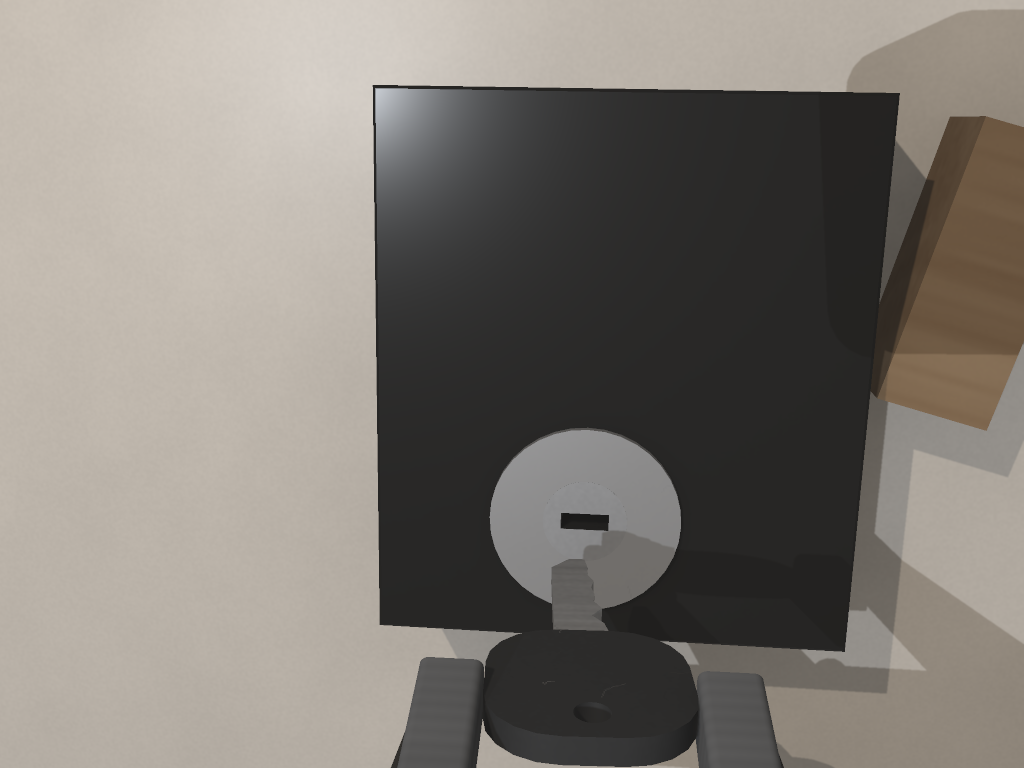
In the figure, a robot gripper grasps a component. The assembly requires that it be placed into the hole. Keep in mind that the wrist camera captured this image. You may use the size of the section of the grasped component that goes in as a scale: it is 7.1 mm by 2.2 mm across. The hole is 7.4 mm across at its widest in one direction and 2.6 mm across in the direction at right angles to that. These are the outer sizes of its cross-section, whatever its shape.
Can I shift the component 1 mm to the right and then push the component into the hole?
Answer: Not yet. Tilt the component's tail end 4° to the left, pivoting on its leading end. Then make that move, and push it straight in.

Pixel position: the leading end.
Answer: (576, 566)

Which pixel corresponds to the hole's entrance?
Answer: (584, 521)

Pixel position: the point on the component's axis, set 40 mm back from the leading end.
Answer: (591, 723)

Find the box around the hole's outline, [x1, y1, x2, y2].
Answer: [560, 512, 609, 530]

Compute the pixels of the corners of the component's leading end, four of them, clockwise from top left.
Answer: (569, 558), (584, 559), (583, 574), (568, 573)

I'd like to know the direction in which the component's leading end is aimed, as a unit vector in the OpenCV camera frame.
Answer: [0.02, -0.24, 0.97]

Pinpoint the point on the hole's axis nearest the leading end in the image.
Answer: (581, 568)

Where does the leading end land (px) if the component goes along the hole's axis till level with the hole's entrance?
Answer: (580, 519)
